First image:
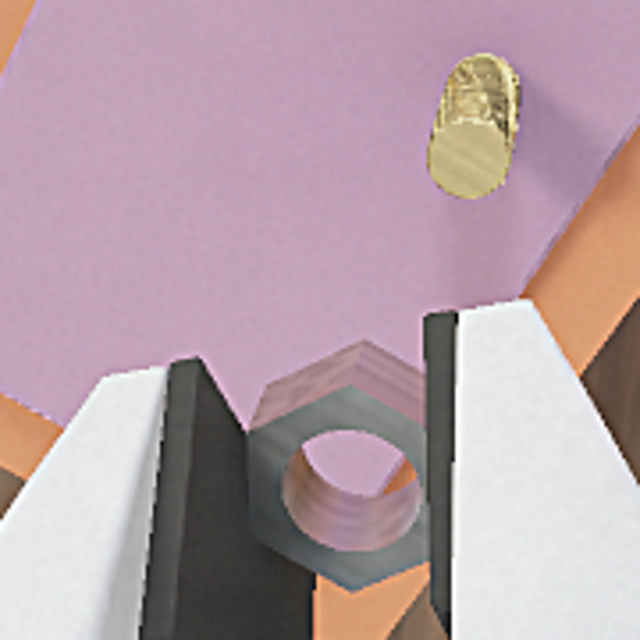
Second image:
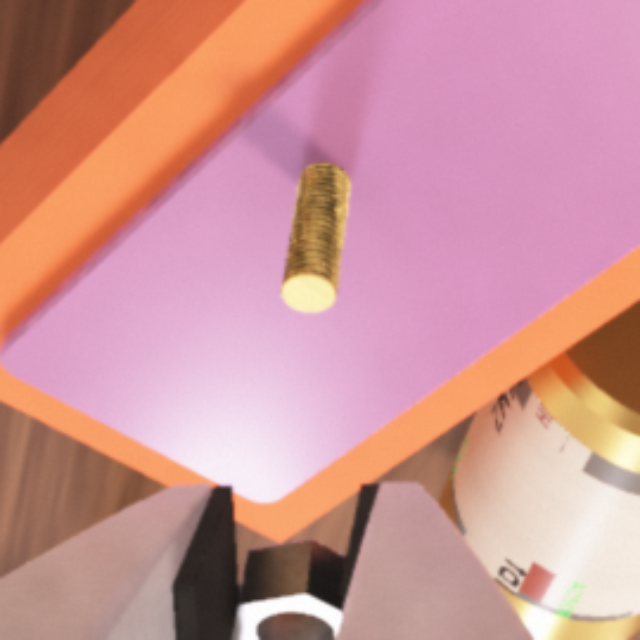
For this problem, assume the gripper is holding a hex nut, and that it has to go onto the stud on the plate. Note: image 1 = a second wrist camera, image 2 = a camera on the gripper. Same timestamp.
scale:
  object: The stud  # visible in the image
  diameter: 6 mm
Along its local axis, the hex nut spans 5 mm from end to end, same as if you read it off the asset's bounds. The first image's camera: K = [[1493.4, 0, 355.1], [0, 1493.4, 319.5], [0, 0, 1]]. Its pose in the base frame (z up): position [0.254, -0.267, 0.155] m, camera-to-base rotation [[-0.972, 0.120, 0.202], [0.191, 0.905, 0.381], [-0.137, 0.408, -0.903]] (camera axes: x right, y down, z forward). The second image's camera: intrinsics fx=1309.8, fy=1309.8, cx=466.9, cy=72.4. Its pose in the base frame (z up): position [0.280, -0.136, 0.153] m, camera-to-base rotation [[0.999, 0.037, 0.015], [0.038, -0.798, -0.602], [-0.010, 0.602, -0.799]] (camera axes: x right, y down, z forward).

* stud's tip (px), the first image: [468, 159]
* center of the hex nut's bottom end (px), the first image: [365, 438]
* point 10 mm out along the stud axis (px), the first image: [457, 210]
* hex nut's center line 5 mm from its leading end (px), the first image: [351, 491]
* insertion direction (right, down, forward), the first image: [0.14, -0.41, 0.90]
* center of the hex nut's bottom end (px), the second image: [302, 574]
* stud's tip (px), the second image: [308, 294]
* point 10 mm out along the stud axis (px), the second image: [297, 369]
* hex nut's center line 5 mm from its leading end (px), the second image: [295, 631]
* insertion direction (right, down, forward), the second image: [0.01, -0.60, 0.80]
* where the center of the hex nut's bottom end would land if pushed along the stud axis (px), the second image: [338, 276]
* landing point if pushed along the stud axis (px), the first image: [429, 204]
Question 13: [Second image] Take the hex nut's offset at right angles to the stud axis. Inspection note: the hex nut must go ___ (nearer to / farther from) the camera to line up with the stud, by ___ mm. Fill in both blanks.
Farther from, 3 mm
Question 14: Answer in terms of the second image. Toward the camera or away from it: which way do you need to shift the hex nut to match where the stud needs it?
Away
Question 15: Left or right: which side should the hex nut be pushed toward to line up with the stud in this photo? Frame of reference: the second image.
left
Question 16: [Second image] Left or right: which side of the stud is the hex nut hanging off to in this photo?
right
